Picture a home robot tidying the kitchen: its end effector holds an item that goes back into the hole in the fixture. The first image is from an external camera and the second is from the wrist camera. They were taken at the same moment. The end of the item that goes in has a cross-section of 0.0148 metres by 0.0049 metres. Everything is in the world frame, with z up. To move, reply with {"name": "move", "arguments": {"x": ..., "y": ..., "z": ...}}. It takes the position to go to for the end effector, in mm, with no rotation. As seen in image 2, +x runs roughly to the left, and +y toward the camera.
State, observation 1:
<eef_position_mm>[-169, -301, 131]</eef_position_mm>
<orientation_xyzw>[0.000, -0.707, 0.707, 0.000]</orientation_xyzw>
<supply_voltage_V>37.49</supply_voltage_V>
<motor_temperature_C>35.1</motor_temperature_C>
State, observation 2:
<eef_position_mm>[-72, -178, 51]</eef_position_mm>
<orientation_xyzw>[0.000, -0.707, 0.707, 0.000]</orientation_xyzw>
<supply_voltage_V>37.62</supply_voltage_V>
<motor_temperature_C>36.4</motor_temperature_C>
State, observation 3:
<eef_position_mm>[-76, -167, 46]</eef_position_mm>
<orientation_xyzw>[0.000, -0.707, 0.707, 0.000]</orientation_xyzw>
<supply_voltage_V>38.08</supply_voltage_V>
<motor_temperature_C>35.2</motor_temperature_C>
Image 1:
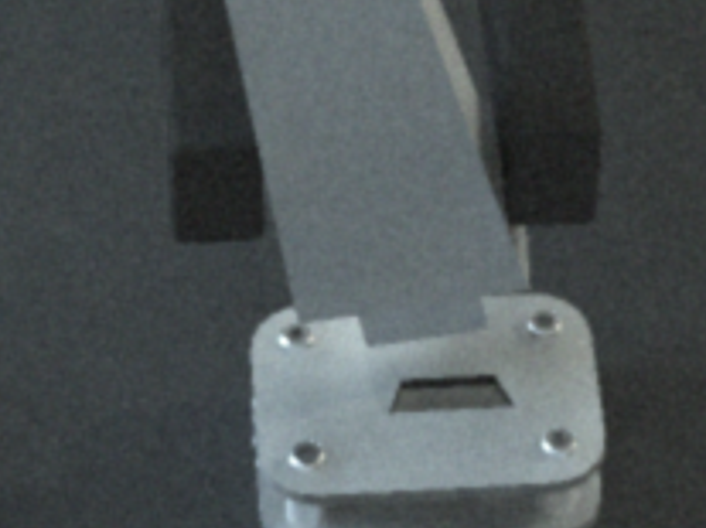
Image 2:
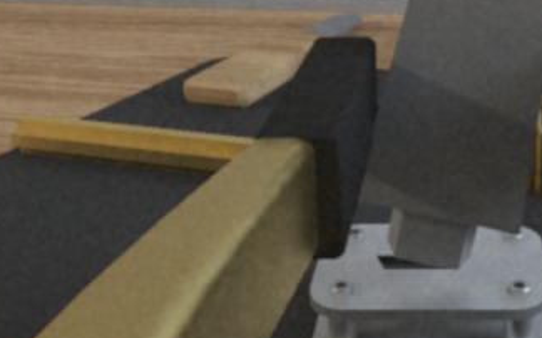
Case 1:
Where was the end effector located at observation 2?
[-72, -178, 51]
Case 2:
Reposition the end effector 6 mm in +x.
{"name": "move", "arguments": {"x": -70, "y": -167, "z": 46}}
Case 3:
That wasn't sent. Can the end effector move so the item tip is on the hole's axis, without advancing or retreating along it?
{"name": "move", "arguments": {"x": -74, "y": -174, "z": 46}}
